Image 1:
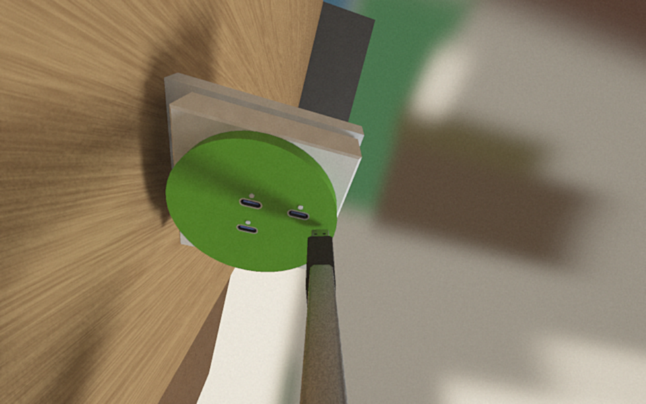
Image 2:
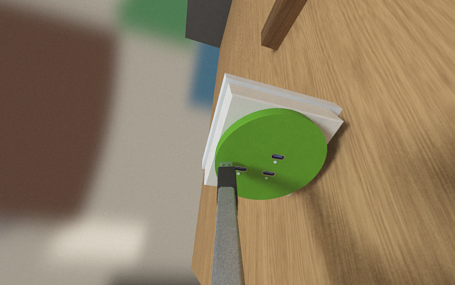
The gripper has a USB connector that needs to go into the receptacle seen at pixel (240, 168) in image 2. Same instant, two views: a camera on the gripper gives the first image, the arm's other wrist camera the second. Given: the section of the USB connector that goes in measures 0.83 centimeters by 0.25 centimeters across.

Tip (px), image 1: (319, 231)
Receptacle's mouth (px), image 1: (298, 214)
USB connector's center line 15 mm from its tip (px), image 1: (320, 255)
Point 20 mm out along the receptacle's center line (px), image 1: (292, 247)
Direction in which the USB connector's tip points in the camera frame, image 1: [-0.02, -0.58, 0.81]
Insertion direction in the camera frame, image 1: [0.03, -0.59, 0.81]
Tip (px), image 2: (226, 162)
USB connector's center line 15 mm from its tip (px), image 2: (226, 180)
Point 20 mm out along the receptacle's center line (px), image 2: (244, 192)
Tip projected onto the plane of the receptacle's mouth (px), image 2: (226, 160)
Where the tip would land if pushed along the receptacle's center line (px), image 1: (320, 228)
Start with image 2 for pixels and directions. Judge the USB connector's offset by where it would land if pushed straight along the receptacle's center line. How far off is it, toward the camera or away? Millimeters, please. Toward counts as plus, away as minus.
+8.9 mm
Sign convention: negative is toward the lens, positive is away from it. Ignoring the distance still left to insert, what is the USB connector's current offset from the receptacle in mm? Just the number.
-8.9
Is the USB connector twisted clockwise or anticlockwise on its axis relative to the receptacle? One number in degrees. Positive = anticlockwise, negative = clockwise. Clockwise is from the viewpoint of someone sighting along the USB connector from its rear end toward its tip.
16
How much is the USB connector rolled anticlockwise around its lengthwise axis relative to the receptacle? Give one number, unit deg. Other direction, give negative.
16
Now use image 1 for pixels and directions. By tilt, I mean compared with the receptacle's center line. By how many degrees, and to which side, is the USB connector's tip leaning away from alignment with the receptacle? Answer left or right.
3 degrees, left
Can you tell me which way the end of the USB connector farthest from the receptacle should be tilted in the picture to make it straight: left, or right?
Left
